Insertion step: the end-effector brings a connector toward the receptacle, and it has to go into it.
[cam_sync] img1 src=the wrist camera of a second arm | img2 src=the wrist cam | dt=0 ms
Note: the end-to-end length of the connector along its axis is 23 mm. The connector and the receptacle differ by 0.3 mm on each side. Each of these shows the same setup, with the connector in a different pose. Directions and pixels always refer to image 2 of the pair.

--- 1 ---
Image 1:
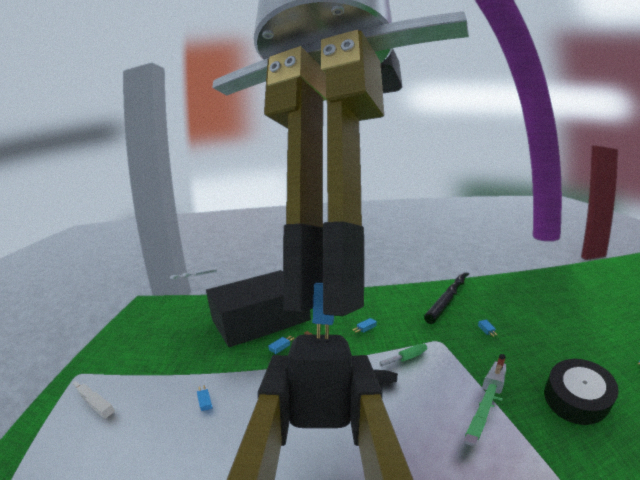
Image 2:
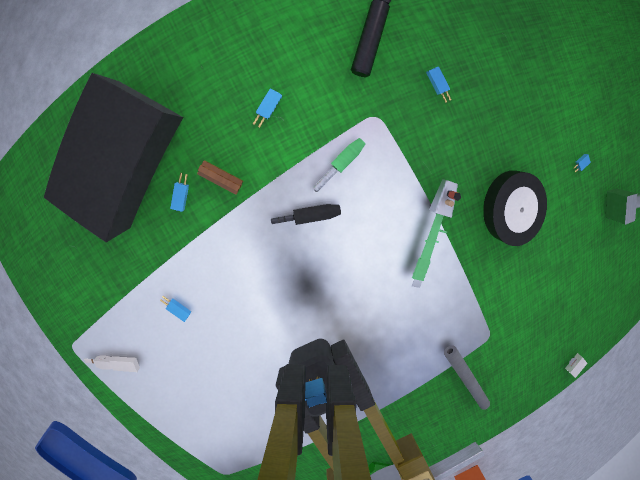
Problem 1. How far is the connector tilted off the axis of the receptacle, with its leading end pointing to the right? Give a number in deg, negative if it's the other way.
-2.8

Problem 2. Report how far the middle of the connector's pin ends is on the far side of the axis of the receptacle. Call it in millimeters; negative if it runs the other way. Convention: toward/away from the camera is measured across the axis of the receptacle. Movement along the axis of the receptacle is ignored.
-4

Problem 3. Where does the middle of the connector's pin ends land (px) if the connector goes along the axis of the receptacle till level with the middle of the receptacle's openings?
[314, 378]

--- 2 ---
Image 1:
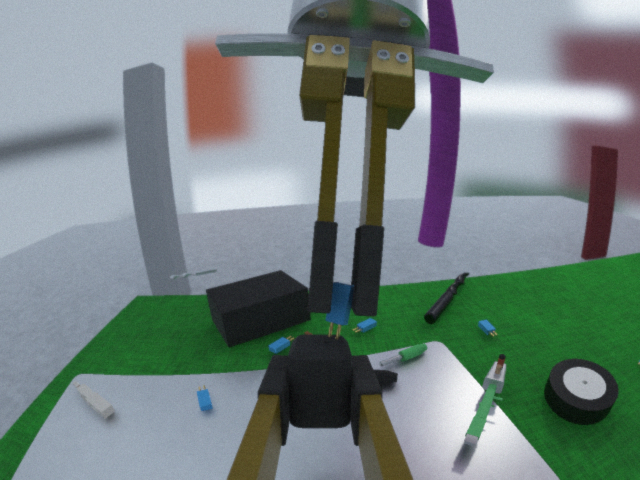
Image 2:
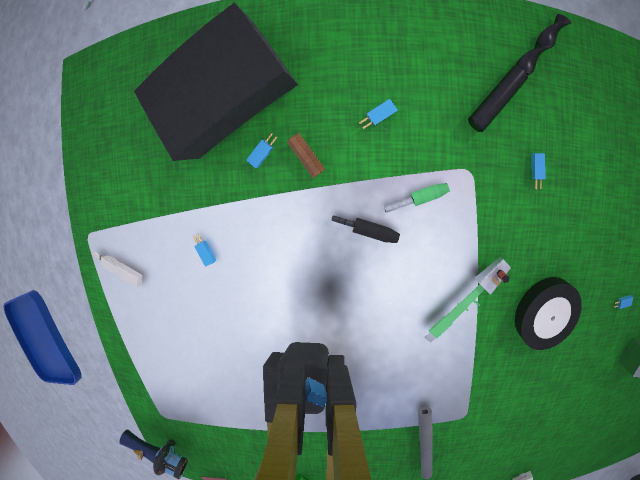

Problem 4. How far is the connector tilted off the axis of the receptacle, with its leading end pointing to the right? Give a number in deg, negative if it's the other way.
-10.7

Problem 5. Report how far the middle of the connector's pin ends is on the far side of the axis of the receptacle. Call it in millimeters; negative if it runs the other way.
-5

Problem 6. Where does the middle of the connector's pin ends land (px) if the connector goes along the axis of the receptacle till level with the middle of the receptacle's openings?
[311, 379]
